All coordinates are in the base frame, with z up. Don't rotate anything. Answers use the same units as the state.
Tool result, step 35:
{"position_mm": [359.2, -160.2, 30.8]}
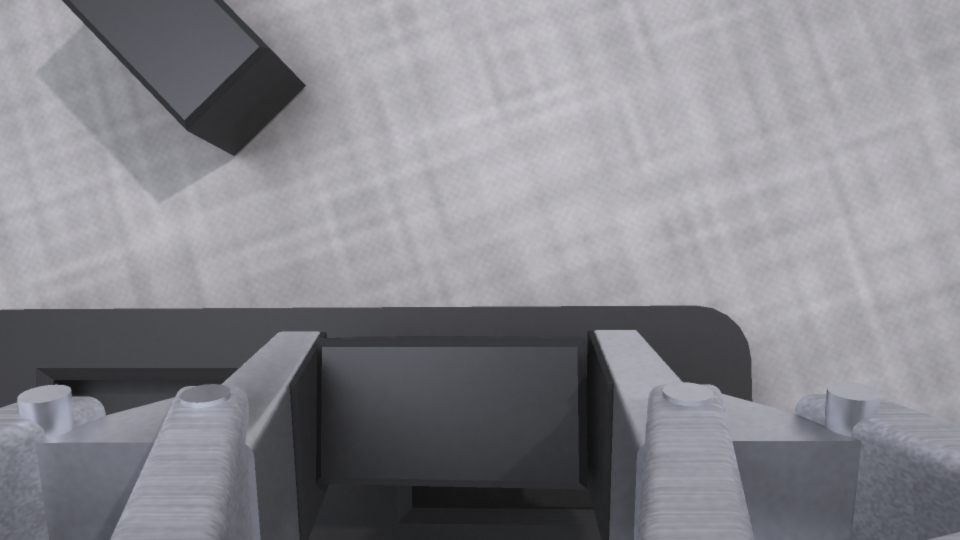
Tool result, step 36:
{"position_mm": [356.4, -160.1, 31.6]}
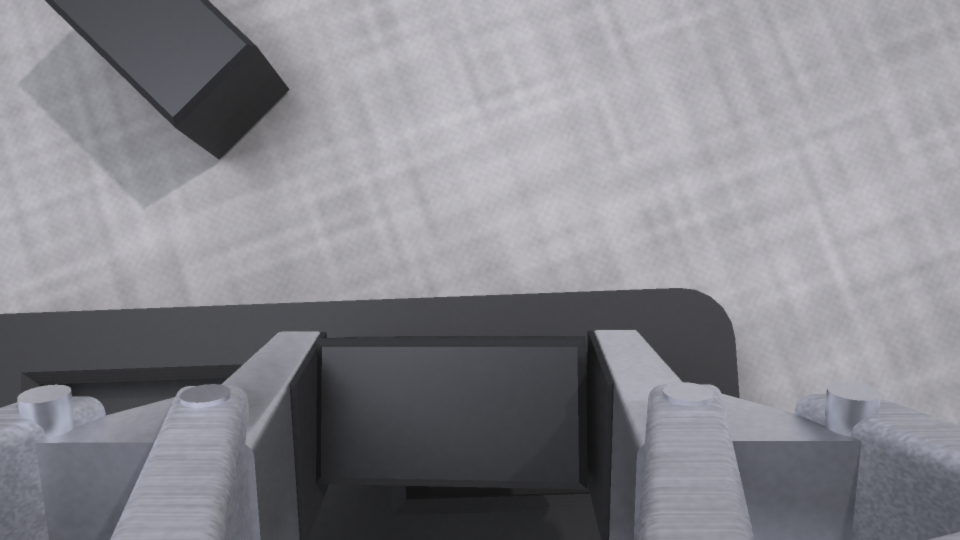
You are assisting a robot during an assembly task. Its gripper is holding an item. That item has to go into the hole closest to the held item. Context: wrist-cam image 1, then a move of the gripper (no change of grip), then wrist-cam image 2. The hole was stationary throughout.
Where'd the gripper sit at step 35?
[359.2, -160.2, 30.8]

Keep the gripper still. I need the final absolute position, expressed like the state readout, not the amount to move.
[356.4, -160.1, 31.6]
